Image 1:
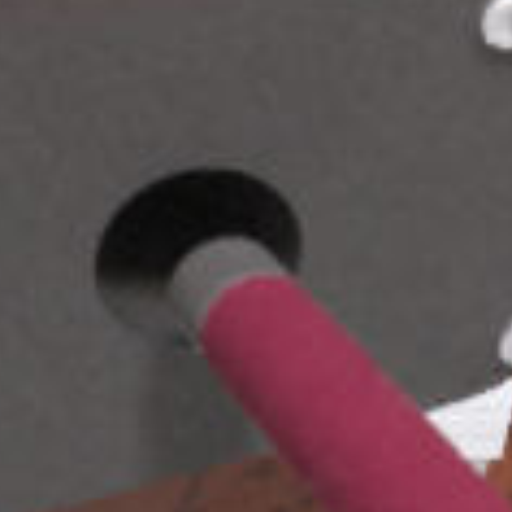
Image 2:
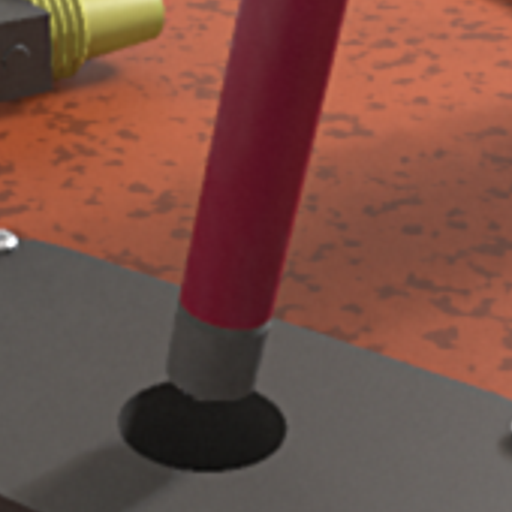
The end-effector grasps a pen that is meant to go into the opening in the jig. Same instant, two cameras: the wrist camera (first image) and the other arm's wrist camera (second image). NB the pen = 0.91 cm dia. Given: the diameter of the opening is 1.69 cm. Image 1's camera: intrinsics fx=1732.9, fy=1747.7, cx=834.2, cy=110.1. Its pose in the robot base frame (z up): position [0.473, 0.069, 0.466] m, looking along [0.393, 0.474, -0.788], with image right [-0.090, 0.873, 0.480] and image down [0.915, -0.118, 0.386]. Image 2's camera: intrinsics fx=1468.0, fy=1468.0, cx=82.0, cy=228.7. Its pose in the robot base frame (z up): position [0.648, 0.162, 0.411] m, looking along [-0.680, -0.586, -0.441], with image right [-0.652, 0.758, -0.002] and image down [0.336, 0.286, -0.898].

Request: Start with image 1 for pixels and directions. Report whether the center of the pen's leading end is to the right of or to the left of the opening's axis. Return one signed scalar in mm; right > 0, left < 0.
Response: 0.6

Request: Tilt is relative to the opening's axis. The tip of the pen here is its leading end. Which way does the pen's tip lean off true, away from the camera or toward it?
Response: Away

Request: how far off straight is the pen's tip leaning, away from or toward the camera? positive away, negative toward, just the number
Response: +2°

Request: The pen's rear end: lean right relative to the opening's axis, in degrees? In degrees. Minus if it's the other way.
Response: 8

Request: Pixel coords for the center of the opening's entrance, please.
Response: (201, 258)

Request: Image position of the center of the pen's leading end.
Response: (220, 285)

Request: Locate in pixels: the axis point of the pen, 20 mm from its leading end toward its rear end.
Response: (309, 387)

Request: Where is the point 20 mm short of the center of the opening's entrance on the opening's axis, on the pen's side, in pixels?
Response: (251, 378)

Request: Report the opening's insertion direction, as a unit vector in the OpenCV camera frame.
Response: [-0.48, -0.39, 0.79]

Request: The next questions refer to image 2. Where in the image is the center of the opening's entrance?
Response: (202, 423)

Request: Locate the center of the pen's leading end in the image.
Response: (208, 381)

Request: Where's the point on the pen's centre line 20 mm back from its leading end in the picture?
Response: (248, 202)

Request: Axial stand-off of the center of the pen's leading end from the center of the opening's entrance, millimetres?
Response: 5.1 mm

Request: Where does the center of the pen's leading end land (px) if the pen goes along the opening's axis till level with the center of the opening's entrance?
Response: (206, 425)

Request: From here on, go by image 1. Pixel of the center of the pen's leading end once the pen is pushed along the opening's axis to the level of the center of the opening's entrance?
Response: (208, 257)
